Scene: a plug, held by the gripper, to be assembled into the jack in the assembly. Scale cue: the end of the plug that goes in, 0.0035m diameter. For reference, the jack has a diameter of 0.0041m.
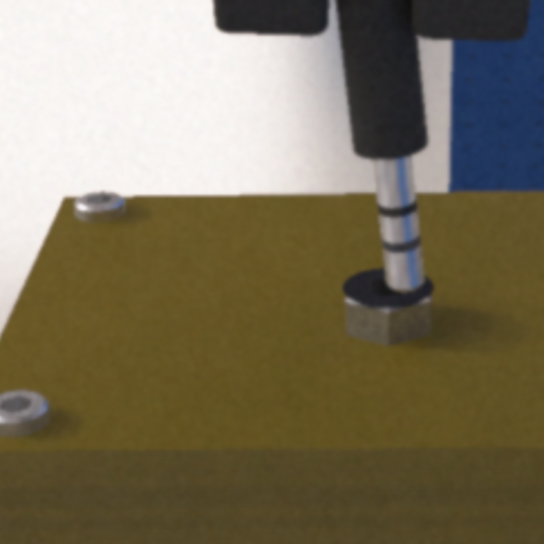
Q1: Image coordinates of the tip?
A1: (406, 285)

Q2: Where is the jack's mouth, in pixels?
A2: (388, 287)

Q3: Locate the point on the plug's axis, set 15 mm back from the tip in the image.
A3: (389, 135)

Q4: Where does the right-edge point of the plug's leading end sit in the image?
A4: (419, 284)

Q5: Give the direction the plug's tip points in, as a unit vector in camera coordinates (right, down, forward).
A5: [0.11, 0.93, 0.36]

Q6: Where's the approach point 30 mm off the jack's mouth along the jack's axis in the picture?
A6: (383, 13)

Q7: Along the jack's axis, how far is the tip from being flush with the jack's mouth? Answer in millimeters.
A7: 10.0 mm

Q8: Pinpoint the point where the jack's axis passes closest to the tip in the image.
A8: (386, 199)

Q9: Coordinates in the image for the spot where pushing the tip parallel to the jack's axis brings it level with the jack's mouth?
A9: (407, 382)

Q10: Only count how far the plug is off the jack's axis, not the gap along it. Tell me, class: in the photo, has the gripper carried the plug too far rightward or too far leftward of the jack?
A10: It has carried it too far rightward.

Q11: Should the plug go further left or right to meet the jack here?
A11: left

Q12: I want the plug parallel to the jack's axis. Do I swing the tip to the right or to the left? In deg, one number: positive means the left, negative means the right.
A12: 5

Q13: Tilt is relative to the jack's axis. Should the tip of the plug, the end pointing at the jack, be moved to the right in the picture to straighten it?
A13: No

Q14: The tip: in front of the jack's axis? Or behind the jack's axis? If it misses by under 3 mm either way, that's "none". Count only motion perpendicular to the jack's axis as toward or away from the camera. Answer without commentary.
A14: In front

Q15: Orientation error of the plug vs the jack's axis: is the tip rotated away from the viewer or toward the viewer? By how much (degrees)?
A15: 1° away
